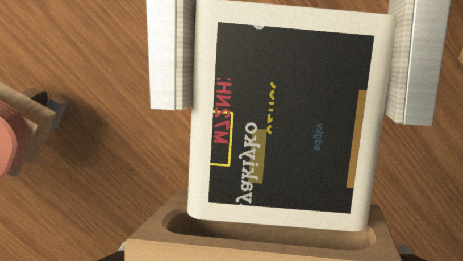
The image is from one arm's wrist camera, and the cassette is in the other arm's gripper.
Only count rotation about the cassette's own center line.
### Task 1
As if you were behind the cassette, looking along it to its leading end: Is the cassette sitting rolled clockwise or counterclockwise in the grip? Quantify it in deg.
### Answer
Counterclockwise, 7°
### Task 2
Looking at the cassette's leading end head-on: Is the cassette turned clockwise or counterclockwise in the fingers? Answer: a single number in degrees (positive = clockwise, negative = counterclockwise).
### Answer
7
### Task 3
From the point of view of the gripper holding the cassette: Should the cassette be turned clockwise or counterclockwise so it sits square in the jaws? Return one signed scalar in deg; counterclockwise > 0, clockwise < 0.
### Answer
-7
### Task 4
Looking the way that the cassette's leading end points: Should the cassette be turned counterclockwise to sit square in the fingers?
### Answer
No
